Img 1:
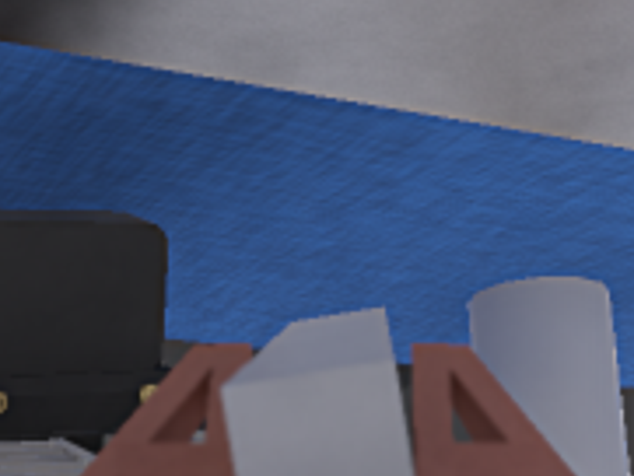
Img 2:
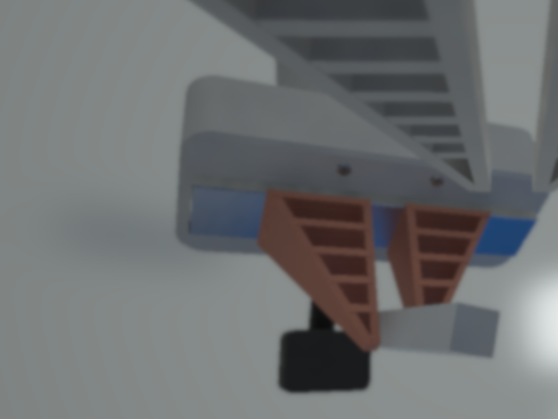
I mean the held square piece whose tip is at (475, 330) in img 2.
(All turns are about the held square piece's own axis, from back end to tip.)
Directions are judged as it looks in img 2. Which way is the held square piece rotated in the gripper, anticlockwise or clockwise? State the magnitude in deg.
clockwise, 9 deg
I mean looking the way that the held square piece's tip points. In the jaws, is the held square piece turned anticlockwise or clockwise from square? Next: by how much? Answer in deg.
anticlockwise, 9 deg
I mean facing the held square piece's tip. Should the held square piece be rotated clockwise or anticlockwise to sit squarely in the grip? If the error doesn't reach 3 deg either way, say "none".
anticlockwise
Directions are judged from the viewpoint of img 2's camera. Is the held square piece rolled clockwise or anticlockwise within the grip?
clockwise
